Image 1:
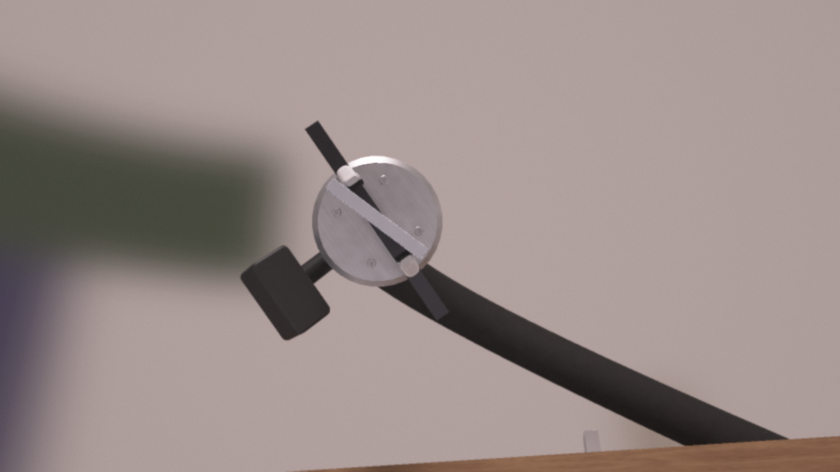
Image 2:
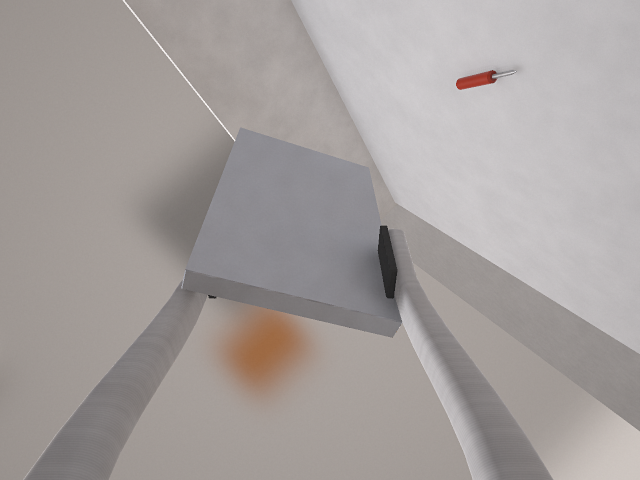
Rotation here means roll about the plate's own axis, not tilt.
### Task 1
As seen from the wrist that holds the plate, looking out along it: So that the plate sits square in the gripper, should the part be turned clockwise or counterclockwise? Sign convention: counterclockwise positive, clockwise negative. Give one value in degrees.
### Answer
19
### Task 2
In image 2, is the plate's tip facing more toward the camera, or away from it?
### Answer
Away
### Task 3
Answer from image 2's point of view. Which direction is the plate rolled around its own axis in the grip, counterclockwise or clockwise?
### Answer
Clockwise
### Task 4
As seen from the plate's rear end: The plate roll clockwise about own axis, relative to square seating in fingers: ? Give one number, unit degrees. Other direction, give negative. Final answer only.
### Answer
19
